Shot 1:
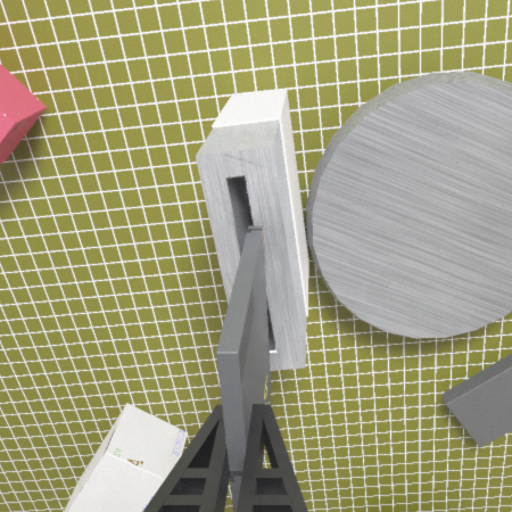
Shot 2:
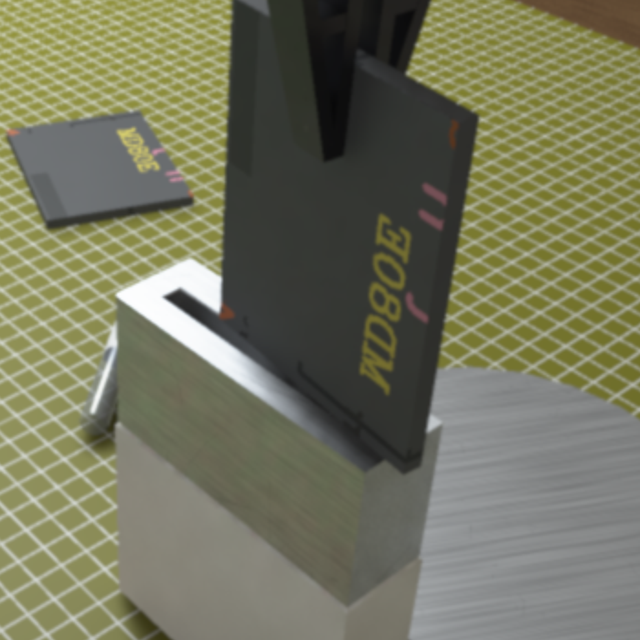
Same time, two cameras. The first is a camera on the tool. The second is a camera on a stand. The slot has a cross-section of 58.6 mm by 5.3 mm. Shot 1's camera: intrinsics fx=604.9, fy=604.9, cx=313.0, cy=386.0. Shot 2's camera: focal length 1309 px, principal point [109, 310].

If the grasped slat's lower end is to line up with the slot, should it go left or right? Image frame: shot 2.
Left
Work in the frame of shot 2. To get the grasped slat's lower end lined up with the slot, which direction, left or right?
Left
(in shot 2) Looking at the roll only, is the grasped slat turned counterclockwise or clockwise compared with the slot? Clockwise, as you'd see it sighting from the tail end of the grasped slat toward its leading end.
Clockwise
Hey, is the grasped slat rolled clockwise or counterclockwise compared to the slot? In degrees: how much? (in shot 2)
7° clockwise
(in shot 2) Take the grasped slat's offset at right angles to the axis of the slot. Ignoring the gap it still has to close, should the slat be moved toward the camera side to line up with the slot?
No
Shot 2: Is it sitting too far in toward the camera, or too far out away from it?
Too far in toward the camera
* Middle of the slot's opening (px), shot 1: [253, 272]
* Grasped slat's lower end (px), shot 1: [260, 311]
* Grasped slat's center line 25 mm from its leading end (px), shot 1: [254, 351]
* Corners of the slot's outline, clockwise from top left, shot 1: [226, 178], [244, 176], [275, 351], [260, 352]
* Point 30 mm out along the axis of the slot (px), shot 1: [244, 317]
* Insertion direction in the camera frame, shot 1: [0.00, -0.57, 0.82]
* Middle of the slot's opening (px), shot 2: [264, 355]
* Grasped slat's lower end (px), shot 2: [312, 387]
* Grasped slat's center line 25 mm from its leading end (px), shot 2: [322, 285]
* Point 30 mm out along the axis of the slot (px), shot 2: [272, 233]
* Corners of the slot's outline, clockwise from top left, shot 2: [162, 296], [180, 287], [379, 422], [361, 434]
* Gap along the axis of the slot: 0 mm
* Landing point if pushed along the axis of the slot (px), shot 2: [312, 388]
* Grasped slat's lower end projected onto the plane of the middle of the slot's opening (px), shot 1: [260, 311]
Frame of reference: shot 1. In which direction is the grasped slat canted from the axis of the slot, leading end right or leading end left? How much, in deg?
0°
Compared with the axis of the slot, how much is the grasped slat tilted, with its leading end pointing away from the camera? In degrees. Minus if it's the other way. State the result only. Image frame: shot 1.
0
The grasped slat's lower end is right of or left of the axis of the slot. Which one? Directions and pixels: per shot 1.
Right
